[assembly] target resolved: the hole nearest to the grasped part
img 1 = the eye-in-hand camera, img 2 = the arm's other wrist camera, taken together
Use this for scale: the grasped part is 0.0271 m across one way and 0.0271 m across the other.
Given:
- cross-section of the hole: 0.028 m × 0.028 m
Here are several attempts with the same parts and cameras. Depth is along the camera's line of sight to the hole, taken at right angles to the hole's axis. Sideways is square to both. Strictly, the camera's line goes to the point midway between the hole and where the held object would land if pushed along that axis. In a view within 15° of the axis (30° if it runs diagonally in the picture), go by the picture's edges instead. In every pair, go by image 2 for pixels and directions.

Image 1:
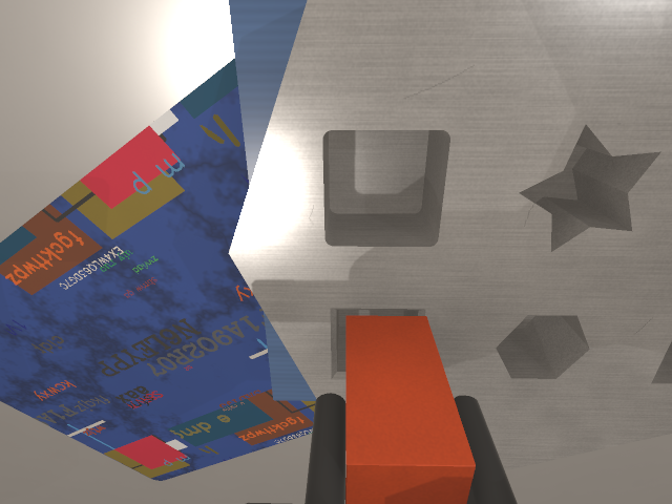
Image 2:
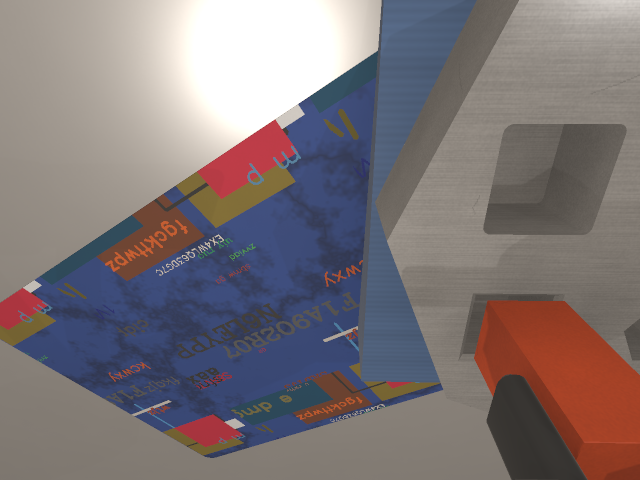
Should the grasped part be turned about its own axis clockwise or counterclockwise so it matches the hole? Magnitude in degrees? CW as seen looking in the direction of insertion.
0°
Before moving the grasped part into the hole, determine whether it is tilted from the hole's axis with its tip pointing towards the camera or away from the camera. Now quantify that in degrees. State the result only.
0°
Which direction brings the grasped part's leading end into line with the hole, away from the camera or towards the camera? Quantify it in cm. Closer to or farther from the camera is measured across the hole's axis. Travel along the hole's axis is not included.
towards, 0.19 cm
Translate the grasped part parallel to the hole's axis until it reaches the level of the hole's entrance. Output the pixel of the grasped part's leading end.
(516,330)
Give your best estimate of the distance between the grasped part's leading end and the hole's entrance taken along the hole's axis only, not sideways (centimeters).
0.03 cm

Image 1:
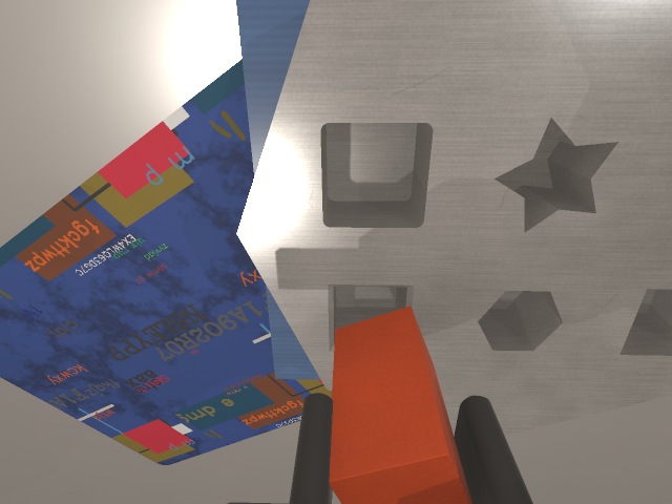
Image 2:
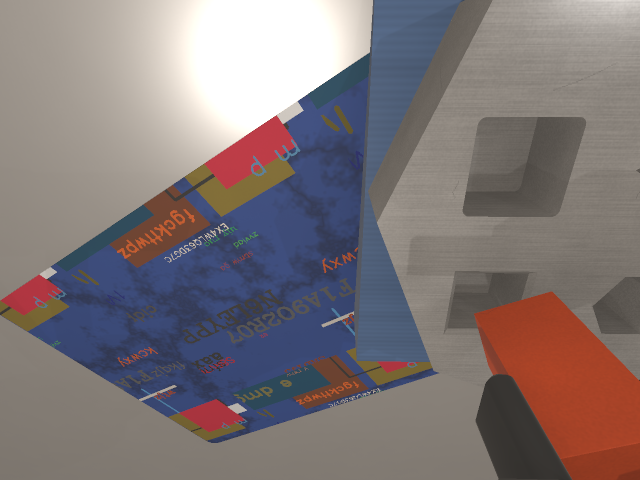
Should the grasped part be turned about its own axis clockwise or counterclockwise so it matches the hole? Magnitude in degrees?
clockwise, 22°
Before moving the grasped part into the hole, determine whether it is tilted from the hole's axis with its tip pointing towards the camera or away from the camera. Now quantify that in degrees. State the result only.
0°
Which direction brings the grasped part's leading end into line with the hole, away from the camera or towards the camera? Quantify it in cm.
towards, 0.30 cm
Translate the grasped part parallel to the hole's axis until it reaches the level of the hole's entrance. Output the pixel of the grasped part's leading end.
(500,305)
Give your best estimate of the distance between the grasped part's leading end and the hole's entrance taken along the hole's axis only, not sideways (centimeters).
1.55 cm

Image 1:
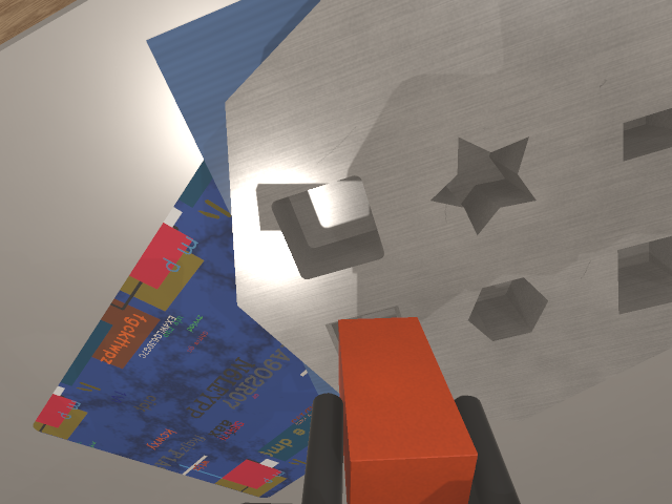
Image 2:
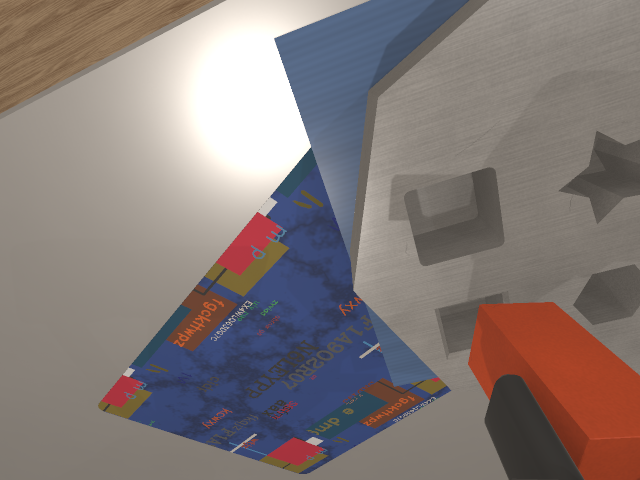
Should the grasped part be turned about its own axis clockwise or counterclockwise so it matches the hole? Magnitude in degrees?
counterclockwise, 18°
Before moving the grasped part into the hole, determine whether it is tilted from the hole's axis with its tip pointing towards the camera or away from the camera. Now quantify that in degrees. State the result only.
0°
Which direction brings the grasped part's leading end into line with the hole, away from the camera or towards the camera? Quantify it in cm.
away, 1.52 cm
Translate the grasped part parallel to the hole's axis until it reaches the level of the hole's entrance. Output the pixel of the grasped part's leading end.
(483,294)
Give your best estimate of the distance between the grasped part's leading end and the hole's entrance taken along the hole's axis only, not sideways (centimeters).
2.52 cm

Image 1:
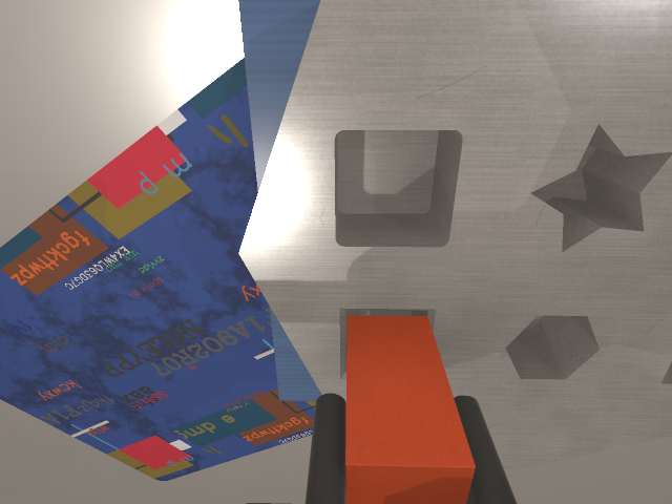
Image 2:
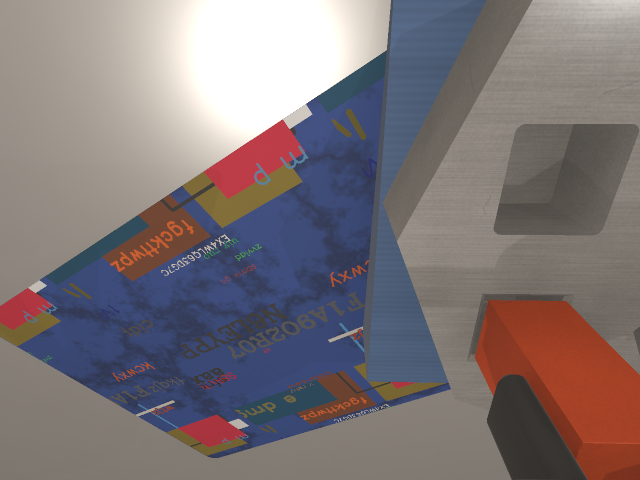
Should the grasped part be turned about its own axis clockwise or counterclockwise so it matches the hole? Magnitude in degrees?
0°
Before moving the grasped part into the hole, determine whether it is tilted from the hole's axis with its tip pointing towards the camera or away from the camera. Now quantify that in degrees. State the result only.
0°
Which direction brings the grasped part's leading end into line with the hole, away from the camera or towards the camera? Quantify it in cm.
0.00 cm
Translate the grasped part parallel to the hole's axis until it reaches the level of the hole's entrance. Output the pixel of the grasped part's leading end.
(517,330)
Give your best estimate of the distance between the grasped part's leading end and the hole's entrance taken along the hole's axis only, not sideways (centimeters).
0.02 cm
